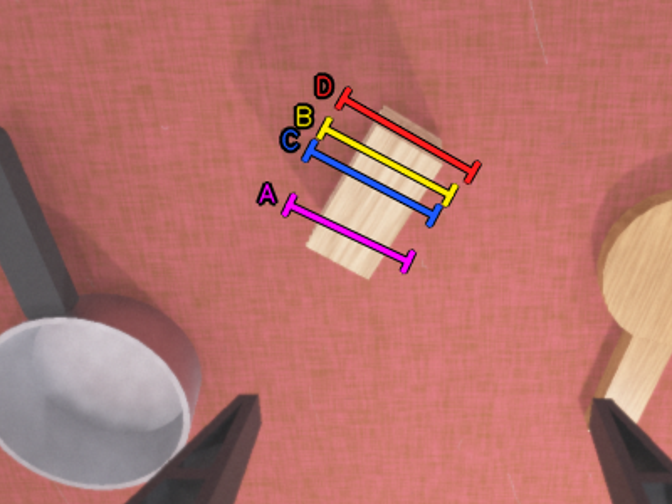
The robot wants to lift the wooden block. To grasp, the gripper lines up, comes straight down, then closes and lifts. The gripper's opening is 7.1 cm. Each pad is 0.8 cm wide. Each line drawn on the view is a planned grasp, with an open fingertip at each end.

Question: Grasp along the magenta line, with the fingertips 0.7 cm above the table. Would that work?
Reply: Yes
